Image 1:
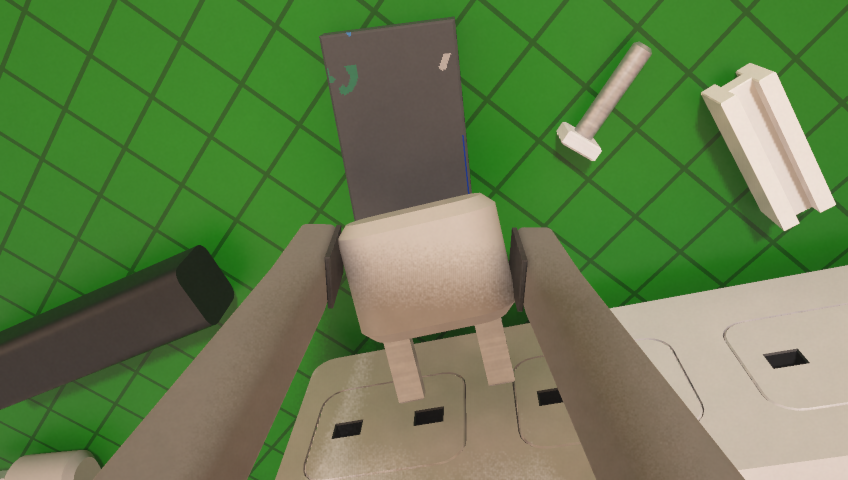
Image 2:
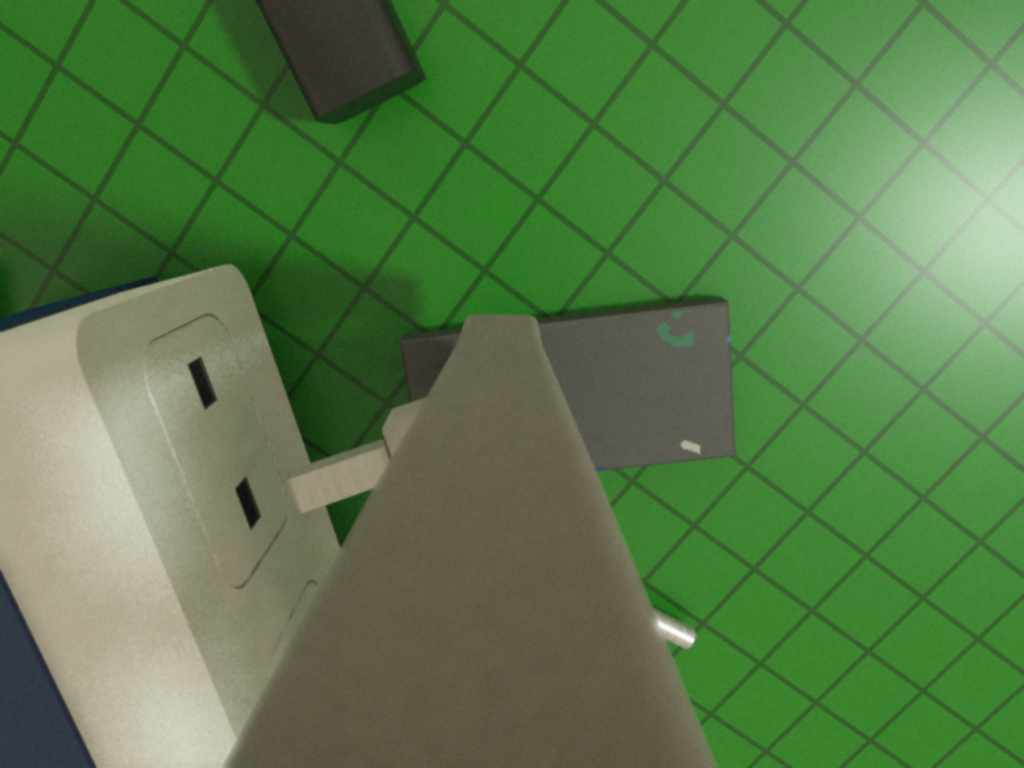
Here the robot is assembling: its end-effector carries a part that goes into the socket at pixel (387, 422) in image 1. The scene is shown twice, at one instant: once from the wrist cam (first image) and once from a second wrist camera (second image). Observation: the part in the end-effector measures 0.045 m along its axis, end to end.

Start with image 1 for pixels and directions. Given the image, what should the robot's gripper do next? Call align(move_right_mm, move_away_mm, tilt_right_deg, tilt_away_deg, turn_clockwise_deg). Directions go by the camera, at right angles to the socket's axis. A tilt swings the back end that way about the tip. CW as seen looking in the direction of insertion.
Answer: align(-18.9, 9.0, -4, -16, 3)
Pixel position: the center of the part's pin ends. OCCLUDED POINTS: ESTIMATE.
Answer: (457, 390)
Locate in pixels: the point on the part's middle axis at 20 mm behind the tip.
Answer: (437, 311)
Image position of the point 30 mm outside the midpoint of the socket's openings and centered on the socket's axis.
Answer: (352, 328)
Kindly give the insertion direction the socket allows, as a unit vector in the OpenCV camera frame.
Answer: [0.25, 0.87, 0.42]
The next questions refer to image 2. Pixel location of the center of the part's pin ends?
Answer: (313, 550)
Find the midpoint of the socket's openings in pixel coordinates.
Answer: (226, 444)
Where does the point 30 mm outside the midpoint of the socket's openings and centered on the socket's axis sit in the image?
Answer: (398, 402)
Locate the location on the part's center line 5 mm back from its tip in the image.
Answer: (342, 539)
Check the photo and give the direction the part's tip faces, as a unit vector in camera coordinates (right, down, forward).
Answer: [-0.93, 0.31, -0.19]
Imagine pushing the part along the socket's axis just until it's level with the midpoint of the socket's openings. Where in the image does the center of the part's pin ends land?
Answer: (260, 562)
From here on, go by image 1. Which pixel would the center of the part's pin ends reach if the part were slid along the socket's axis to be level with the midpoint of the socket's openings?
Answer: (465, 419)
